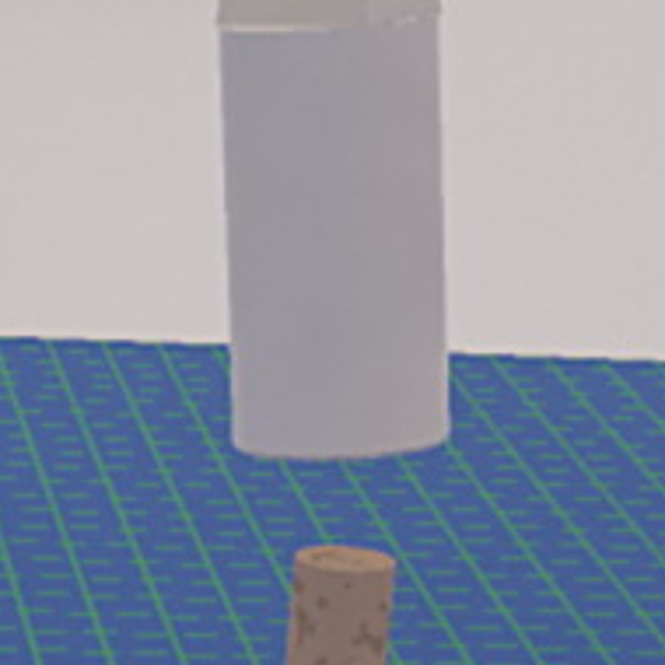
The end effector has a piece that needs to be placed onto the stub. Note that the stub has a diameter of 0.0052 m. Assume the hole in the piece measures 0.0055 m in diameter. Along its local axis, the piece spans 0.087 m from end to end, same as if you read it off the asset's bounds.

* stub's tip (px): (345, 558)
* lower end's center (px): (341, 443)
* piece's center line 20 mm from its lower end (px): (328, 44)
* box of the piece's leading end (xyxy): [234, 425, 449, 462]
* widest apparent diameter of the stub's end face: 100 px
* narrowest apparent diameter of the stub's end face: 24 px
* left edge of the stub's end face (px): (295, 554)
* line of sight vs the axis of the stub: 76°
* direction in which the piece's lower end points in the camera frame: [0.07, 0.96, 0.28]
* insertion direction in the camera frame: [-0.04, 0.94, 0.35]
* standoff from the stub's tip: 7.3 mm
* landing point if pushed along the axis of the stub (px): (328, 582)
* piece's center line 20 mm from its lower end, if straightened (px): (377, 47)
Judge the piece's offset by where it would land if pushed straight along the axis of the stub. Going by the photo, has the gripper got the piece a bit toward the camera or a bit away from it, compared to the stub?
A bit toward the camera, 5.2 mm.
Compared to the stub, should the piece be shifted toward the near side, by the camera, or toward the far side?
Toward the far side, 5.2 mm.
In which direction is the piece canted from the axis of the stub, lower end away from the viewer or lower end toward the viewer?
toward
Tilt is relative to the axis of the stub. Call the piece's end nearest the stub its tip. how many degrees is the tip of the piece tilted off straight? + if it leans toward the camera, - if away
+3°
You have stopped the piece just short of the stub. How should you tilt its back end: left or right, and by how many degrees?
Right, 7°
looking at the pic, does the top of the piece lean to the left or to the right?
left
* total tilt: 8°
